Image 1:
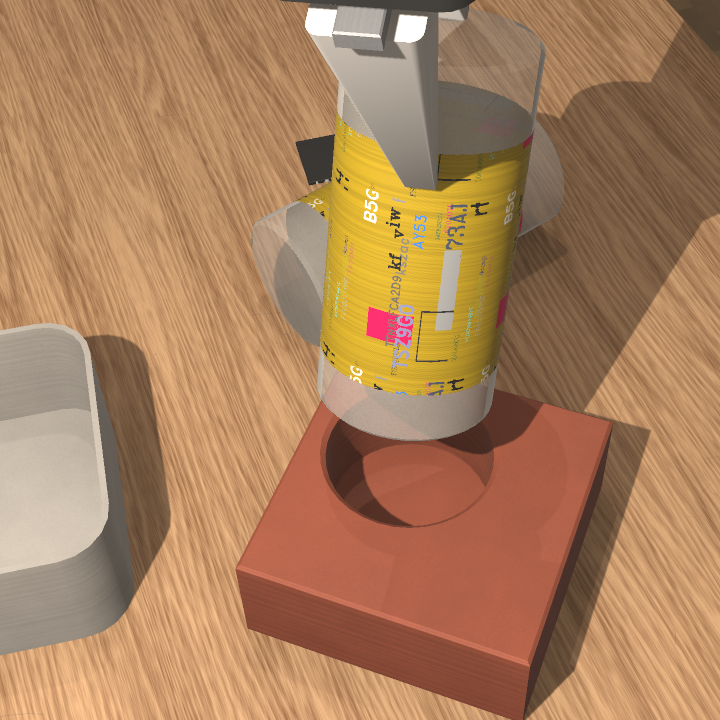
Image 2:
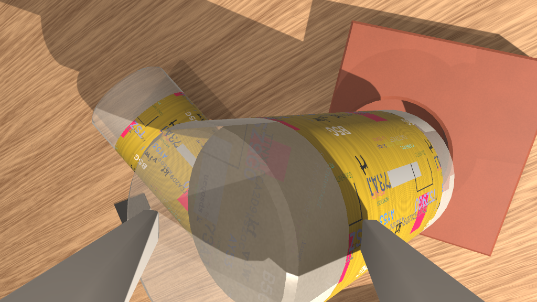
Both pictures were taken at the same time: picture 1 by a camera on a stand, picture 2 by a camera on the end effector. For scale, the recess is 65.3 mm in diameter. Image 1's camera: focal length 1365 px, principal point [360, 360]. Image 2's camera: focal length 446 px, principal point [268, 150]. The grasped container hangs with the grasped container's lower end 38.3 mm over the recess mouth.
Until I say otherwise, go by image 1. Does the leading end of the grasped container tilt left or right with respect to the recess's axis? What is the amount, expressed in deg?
6.1° left

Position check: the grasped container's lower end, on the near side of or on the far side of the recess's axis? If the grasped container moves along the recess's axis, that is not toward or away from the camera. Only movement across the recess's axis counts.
near side

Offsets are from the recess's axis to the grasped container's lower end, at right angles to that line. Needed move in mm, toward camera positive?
-1.3 mm

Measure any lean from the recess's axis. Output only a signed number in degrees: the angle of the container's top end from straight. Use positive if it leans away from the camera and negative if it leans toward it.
19.3

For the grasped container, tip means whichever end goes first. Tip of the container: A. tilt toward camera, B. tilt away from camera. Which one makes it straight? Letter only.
B

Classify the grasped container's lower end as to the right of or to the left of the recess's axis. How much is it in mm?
1.7 mm left

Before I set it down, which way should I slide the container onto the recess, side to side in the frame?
Right
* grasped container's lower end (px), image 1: [404, 393]
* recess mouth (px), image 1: [409, 451]
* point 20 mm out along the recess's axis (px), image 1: [409, 420]
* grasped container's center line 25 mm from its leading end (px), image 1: [410, 334]
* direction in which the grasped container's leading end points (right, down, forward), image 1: [-0.08, 0.85, 0.53]
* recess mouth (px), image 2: [389, 155]
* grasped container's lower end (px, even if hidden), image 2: [389, 172]
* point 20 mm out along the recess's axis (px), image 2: [388, 162]
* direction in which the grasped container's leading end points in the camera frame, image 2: [0.60, -0.10, 0.79]
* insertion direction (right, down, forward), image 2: [0.30, -0.18, 0.94]
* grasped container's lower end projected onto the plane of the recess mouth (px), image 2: [392, 157]
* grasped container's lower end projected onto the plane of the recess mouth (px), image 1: [405, 454]

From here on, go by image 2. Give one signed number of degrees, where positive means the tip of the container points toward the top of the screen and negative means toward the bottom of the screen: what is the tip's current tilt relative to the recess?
-3.4

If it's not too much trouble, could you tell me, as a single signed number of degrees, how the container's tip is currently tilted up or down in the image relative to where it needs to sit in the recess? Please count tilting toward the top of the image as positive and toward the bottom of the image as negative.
-3.4°

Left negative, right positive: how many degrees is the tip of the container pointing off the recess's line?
19.9°
